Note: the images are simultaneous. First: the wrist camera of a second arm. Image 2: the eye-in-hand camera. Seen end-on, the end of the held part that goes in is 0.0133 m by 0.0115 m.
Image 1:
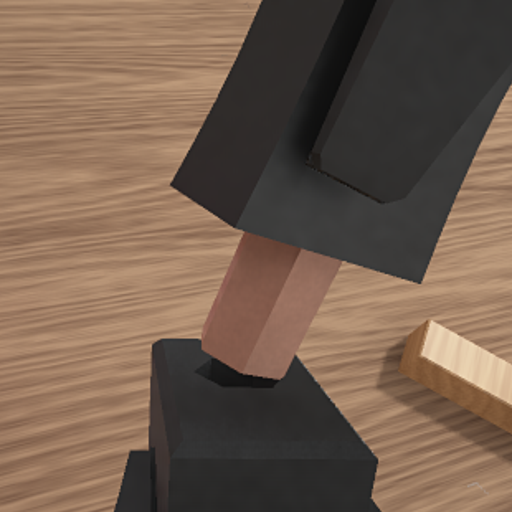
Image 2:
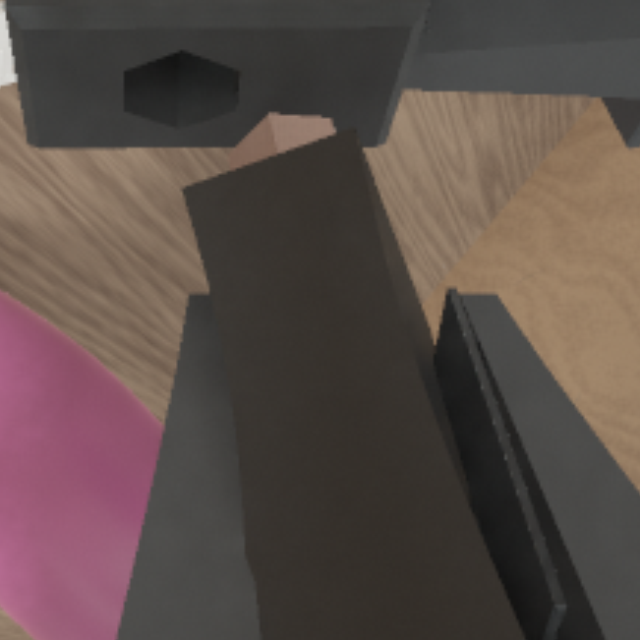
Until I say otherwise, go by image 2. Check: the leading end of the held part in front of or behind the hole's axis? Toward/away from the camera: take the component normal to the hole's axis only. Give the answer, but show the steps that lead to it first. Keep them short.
Image 2: tip at (287, 156), hole at (180, 91)
Image 1: tip at (239, 356), hole at (240, 372)
Let g be the gap along the axis, d the offset away from image 2's camera, and s the offset to the right in image 2
s ≈ 11.2 mm
In image 2 it looks 7.2 mm out along the axis: 0.8 g + 0.59 d - 0.03 s = 7.2
In image 1 it looks -0.3 mm across the axis (right is positive): -0.95 d + 0.3 s = -0.3
Solving: g = 6.6 mm, d = 3.9 mm
Final answer: behind
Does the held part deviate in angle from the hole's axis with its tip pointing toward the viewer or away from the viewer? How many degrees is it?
away, 18°
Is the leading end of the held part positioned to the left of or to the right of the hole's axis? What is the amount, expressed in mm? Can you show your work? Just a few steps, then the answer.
Tip at (287, 156), hole at (180, 91)
Gap along the axis ≈ 6.7 mm
Pushed straight in, it lands at (283, 106)
Its miss has a component of 102.1 px to the right
Scale that way ≈ 9.13 px/mm
Offset = 102.1 / 9.13 = 11.2 mm
Final answer: right, 11.2 mm
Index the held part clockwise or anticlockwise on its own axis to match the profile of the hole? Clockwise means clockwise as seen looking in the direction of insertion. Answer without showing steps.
clockwise
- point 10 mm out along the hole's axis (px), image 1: (246, 309)
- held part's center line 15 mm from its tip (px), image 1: (289, 250)
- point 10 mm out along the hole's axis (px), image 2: (182, 168)
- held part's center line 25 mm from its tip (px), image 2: (329, 325)
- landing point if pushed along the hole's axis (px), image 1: (235, 401)
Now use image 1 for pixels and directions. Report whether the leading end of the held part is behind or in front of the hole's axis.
in front
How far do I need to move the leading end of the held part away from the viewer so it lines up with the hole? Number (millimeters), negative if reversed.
11.8
